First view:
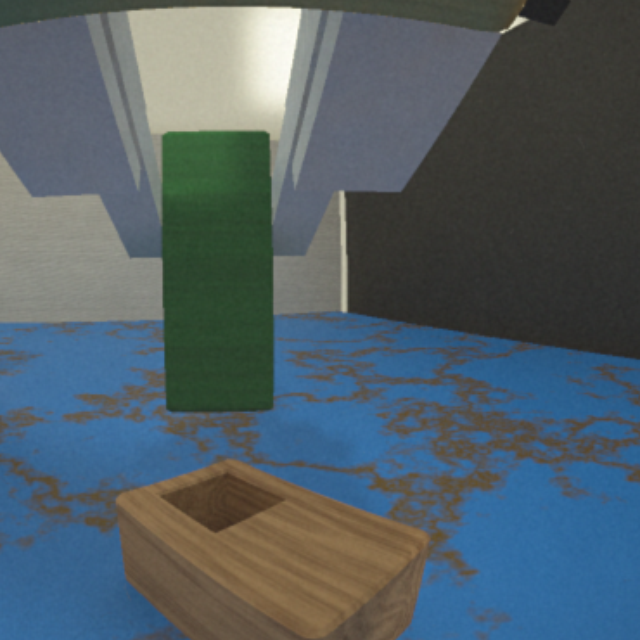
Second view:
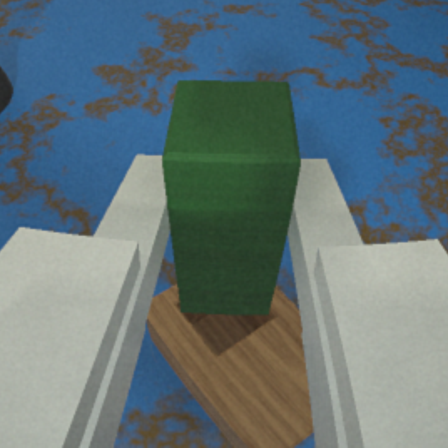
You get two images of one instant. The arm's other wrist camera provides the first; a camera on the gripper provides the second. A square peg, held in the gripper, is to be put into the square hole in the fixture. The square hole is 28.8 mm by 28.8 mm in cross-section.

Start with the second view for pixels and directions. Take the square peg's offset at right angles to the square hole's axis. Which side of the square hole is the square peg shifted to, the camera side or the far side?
The camera side, 5 mm.
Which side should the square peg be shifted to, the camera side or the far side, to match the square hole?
The far side, 5 mm.
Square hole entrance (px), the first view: (222, 496)
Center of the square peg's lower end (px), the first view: (219, 398)
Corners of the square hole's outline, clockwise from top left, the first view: (159, 493), (227, 470), (286, 497), (215, 530)
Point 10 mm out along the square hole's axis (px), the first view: (221, 469)
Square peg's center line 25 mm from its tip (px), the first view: (218, 312)
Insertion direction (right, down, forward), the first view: [0.01, 1.00, -0.01]
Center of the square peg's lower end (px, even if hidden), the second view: (226, 280)
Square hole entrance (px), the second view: (225, 310)
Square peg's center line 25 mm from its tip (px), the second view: (228, 239)
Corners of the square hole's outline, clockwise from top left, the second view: (175, 303), (232, 269), (275, 315), (217, 355)
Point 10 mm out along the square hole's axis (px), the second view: (225, 299)
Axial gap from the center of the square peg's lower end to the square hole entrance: 35 mm
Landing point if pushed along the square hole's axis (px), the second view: (224, 321)
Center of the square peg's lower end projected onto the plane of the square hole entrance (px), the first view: (221, 504)
